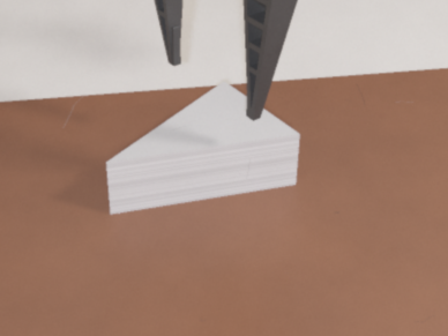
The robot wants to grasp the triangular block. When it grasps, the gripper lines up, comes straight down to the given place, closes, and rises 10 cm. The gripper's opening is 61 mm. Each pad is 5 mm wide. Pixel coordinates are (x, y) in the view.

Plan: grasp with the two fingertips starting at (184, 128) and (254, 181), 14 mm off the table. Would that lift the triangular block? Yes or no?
Yes
